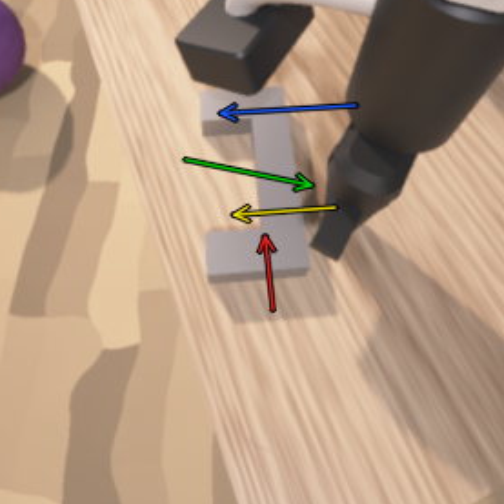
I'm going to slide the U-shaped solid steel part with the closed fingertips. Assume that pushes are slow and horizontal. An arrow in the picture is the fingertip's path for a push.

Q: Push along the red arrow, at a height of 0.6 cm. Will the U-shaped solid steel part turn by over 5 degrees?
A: No.
